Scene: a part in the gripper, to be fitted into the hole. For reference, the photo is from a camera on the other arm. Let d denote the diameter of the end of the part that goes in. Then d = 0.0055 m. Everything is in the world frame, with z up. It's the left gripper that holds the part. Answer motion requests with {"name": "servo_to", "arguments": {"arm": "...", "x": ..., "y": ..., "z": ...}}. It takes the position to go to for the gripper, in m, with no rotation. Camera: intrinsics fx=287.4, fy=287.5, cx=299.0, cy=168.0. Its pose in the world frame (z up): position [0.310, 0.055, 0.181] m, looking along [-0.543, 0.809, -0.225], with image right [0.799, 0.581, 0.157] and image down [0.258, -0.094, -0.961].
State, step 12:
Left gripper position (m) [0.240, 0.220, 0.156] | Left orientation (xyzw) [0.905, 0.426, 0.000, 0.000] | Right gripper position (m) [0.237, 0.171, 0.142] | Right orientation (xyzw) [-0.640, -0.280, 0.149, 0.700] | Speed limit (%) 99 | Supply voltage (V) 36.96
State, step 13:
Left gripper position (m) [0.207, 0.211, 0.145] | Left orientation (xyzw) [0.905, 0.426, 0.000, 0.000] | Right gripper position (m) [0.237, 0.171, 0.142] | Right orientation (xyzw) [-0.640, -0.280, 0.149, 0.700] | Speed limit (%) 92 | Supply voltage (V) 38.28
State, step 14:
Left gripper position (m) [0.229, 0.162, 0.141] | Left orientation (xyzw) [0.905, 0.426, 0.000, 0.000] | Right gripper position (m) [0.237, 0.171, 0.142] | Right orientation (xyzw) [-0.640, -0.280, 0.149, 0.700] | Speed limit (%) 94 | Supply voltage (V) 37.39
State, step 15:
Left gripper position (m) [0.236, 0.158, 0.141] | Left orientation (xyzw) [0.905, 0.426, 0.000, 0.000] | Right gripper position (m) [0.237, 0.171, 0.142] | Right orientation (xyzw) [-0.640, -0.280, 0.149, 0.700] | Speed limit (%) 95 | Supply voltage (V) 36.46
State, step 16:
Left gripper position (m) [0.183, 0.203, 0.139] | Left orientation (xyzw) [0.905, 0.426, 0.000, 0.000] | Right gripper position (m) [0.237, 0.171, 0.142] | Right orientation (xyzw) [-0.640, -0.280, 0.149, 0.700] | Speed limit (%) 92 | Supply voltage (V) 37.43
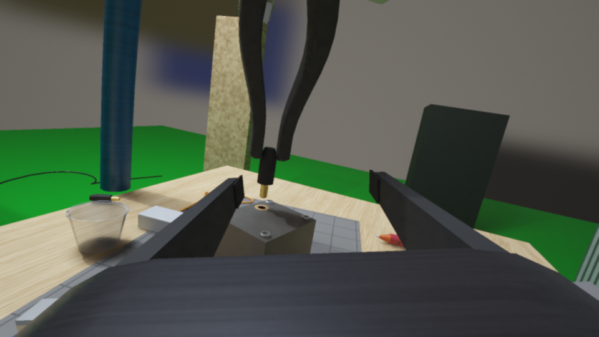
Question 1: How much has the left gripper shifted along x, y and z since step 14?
[-0.046, 0.041, -0.002]
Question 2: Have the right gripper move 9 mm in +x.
{"name": "servo_to", "arguments": {"arm": "right", "x": 0.246, "y": 0.171, "z": 0.142}}
